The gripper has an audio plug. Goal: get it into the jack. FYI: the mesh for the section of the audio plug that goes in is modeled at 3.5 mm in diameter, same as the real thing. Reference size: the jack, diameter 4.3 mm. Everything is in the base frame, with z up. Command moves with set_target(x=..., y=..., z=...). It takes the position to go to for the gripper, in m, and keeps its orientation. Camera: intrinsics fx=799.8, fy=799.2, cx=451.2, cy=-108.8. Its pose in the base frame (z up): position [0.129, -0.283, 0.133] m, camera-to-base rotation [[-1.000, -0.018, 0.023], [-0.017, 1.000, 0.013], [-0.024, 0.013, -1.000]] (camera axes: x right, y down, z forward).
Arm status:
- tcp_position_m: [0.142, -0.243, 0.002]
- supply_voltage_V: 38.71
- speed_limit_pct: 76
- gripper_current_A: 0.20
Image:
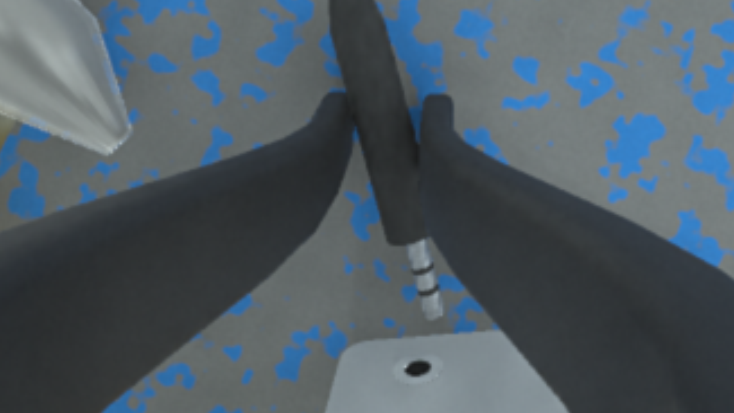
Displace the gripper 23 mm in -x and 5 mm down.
set_target(x=0.119, y=-0.243, z=-0.003)
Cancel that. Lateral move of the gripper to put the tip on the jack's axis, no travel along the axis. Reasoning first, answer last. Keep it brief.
Now at [0.142, -0.243, 0.002]
Move by [0.003, 0.000, 0.002]
x: 0.142 + 0.003 = 0.145
y: -0.243 + 0.000 = -0.243
z: 0.002 + 0.002 = 0.004
So: set_target(x=0.145, y=-0.243, z=0.004)
